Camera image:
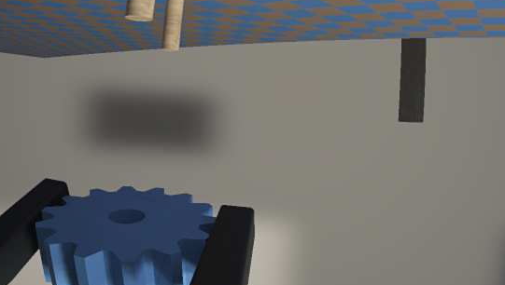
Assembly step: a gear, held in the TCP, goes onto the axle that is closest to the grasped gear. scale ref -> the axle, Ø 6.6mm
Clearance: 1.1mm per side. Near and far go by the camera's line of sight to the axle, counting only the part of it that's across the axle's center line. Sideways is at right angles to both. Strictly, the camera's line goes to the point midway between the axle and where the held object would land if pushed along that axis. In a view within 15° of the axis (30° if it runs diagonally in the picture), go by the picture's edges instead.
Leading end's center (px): (126, 216)
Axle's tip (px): (138, 18)
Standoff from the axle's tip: 45.4 mm
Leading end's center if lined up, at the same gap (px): (128, 215)
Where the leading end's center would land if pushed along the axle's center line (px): (136, 17)

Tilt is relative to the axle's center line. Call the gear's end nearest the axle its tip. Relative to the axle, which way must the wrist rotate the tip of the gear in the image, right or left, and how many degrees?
Right, 3 degrees

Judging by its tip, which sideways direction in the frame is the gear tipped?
Left

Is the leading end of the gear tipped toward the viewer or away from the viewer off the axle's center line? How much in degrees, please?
Toward, 7°

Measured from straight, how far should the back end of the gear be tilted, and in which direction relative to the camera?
7°, toward the camera

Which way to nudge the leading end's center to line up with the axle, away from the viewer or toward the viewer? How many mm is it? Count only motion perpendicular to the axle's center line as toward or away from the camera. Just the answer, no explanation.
Away, 0.9 mm
